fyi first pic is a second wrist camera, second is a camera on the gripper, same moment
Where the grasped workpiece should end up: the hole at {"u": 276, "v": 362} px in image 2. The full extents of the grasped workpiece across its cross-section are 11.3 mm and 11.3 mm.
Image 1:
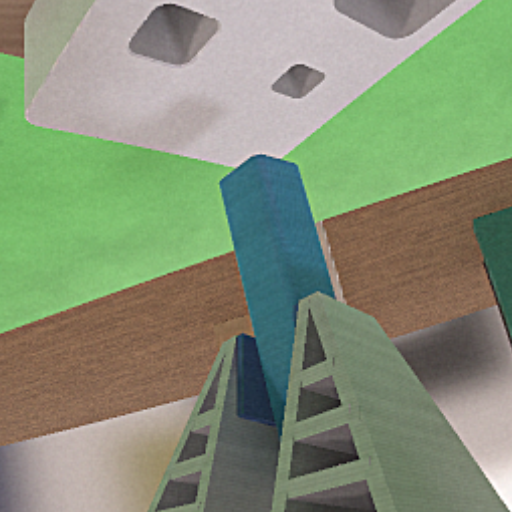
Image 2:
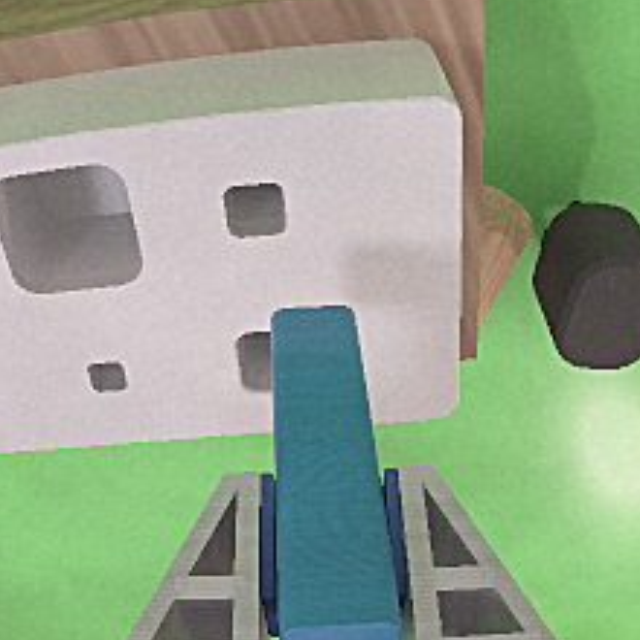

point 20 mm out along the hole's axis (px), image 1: (192, 130)
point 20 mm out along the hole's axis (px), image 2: (276, 447)
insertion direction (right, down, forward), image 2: [0.00, -0.68, 0.73]
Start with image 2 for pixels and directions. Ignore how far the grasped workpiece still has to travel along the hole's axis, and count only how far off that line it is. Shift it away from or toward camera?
Away
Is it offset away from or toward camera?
Toward
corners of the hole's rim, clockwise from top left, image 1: (162, 1), (225, 24), (184, 69), (123, 51)
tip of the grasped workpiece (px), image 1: (258, 173)
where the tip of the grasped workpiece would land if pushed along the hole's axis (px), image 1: (236, 89)
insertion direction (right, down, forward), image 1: [-0.22, -0.91, 0.35]
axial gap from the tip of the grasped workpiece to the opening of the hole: 19.4 mm
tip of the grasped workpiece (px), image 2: (313, 340)
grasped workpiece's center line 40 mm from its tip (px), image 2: (333, 569)
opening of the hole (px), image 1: (174, 37)
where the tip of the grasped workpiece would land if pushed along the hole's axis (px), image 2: (309, 262)
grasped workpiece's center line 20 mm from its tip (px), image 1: (285, 277)
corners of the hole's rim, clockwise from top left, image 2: (233, 335), (311, 329), (317, 388), (243, 394)
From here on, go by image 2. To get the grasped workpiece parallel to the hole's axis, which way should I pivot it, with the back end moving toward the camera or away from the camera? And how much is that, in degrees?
away, 2.0 degrees
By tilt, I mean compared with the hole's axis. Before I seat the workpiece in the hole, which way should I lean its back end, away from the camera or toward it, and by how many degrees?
Away from the camera, by 2.0 degrees.
